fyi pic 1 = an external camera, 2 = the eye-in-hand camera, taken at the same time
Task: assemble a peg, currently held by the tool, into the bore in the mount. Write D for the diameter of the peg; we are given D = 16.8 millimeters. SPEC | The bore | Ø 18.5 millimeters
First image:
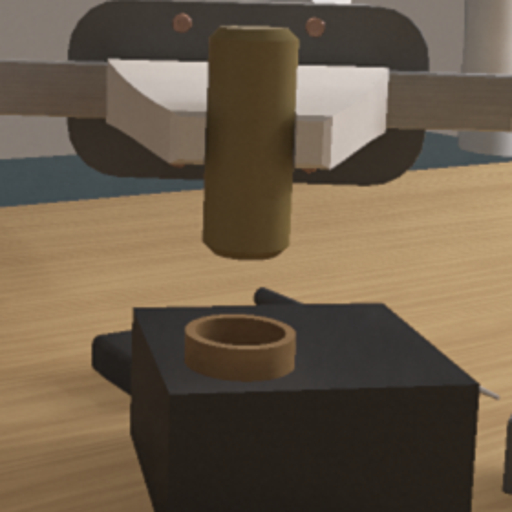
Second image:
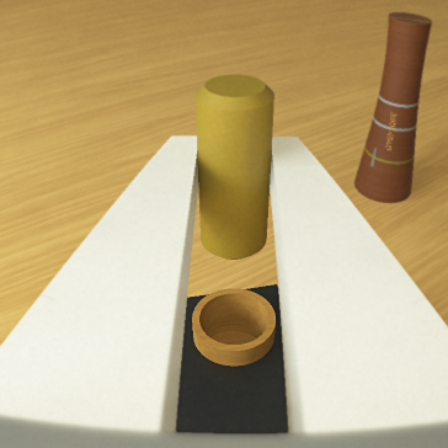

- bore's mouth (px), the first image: [240, 330]
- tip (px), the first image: [245, 252]
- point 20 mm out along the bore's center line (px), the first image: [244, 234]
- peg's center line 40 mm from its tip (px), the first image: [253, 43]
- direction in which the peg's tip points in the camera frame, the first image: [-0.03, 0.99, 0.15]
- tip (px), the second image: [233, 242]
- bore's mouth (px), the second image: [234, 317]
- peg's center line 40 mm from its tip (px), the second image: [234, 97]
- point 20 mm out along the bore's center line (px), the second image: [234, 263]
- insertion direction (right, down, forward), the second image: [-0.01, 0.84, 0.55]
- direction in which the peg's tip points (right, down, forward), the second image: [-0.01, 0.84, 0.55]
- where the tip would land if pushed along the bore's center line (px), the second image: [233, 293]
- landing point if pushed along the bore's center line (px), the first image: [241, 345]
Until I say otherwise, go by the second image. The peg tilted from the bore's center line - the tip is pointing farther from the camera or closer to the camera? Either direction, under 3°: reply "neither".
neither
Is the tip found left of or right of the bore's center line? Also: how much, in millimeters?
left, 0.3 mm
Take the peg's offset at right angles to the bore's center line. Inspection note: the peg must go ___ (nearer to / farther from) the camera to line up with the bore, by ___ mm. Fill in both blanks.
Nearer to, 9.1 mm
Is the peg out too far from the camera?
Yes
